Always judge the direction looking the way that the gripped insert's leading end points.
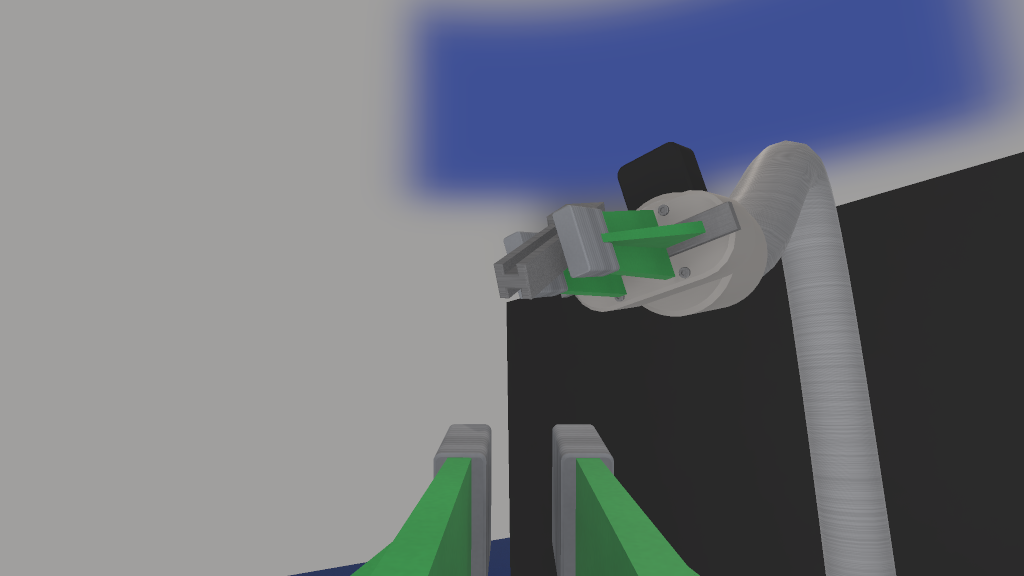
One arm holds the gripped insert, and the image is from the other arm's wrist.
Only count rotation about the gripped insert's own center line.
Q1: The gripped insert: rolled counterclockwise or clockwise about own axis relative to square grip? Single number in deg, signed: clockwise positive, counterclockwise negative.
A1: -21.9
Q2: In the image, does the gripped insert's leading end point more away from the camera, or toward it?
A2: toward
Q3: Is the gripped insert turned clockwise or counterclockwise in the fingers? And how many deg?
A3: 21.9° counterclockwise
